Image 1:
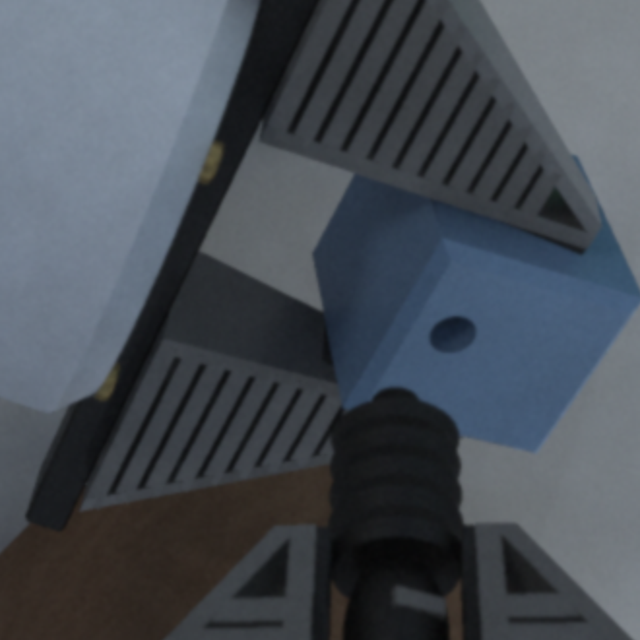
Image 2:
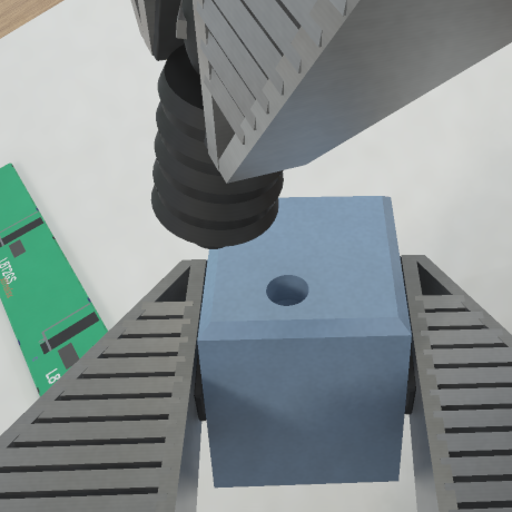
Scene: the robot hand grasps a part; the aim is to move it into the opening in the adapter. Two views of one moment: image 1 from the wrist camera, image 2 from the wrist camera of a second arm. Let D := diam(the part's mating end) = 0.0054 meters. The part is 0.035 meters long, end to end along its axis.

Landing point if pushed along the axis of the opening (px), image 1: [360, 255]
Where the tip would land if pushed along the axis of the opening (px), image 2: [226, 387]
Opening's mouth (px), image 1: [452, 334]
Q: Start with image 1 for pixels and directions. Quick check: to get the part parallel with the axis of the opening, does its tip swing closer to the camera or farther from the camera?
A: Farther
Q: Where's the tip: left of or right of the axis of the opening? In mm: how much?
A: Left, 8.5 mm
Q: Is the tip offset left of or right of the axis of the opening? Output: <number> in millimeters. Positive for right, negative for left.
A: -8.5
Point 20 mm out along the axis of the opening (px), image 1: [485, 444]
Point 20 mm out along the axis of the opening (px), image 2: [284, 180]
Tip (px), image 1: [395, 402]
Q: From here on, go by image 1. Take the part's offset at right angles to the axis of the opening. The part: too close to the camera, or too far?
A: Too close
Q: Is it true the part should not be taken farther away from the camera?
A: No
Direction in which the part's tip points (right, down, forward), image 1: [-0.04, -0.70, 0.71]
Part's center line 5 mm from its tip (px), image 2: [215, 199]
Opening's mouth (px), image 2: [287, 290]
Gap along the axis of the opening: 26.0 mm
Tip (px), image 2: [212, 231]
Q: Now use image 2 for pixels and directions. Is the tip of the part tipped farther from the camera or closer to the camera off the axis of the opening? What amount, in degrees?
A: Farther, 6°
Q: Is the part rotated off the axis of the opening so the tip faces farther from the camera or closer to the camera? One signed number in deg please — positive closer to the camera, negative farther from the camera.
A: -6
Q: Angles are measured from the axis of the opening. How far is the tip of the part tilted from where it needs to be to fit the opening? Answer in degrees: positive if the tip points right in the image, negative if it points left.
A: -9°
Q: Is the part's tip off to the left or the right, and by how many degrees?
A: The left, 9°
